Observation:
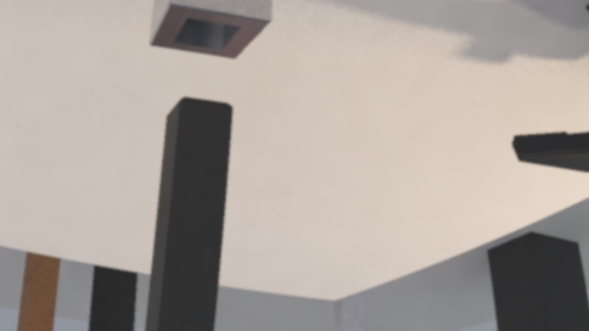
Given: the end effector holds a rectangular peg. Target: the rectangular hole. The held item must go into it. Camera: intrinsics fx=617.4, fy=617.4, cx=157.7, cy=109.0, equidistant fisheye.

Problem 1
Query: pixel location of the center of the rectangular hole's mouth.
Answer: (205, 34)
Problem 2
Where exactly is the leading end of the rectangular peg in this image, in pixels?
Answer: (198, 107)
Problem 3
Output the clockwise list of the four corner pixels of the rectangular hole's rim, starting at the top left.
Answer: (187, 17), (241, 27), (222, 50), (173, 42)
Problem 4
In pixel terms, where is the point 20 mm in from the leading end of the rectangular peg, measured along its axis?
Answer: (190, 195)
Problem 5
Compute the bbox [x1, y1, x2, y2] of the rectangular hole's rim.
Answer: [173, 17, 241, 50]
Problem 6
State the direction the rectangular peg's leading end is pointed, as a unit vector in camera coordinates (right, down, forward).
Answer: [0.10, -0.96, 0.25]
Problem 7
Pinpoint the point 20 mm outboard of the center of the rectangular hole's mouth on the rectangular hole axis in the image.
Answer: (198, 118)
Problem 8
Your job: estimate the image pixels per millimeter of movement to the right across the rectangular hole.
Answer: 4.3
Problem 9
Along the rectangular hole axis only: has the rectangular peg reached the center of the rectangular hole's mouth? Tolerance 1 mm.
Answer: No
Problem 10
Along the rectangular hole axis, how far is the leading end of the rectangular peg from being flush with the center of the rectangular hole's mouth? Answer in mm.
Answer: 17.4 mm
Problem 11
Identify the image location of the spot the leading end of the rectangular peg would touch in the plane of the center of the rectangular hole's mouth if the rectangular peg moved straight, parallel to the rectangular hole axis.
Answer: (204, 35)
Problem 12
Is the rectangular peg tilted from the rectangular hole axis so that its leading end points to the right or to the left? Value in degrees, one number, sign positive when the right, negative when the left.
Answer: 0
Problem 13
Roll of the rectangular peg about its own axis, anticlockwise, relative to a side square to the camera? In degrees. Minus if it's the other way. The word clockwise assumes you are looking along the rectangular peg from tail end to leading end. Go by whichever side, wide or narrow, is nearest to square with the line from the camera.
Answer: -12
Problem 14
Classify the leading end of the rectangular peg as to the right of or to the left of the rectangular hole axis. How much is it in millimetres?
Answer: 0.2 mm left
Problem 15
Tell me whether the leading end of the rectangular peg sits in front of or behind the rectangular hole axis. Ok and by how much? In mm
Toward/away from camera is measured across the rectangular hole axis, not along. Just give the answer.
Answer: 0.2 mm behind
